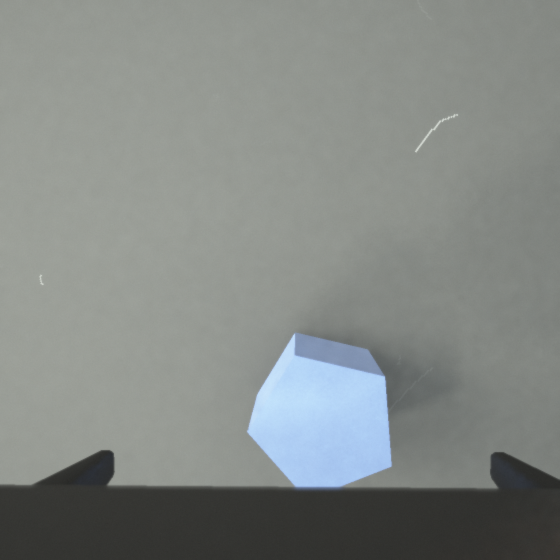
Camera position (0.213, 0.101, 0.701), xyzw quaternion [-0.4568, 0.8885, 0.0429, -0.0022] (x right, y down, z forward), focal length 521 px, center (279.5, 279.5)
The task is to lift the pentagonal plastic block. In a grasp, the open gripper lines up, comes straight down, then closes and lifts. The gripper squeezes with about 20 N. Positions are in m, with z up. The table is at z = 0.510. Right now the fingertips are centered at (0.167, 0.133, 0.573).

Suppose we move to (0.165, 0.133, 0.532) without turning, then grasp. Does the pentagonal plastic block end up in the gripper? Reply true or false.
true

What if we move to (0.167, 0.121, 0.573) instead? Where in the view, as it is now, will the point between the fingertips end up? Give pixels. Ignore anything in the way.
(339, 436)

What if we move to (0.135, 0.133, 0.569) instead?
(370, 554)
